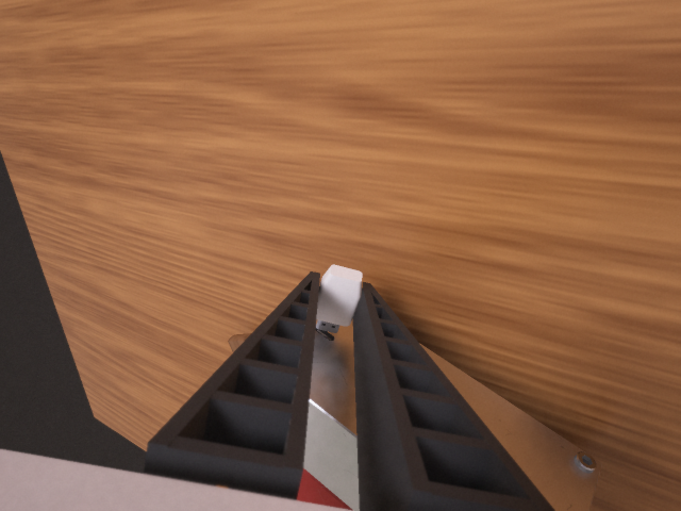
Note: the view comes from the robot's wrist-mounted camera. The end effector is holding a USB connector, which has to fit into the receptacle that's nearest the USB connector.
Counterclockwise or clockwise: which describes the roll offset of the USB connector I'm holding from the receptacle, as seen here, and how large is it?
Counterclockwise, 32°.
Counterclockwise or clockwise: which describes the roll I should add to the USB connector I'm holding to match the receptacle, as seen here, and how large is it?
Clockwise, 32°.
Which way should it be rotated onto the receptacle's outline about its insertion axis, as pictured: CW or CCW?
CW
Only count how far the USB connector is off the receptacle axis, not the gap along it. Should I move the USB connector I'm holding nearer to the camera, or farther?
I should move it nearer.
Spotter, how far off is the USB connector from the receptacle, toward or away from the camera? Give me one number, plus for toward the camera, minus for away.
-1 mm
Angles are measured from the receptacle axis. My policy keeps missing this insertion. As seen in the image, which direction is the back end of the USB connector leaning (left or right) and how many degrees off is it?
Right, 2 degrees
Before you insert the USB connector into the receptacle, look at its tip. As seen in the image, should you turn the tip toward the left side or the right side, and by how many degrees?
The right side, 2 degrees
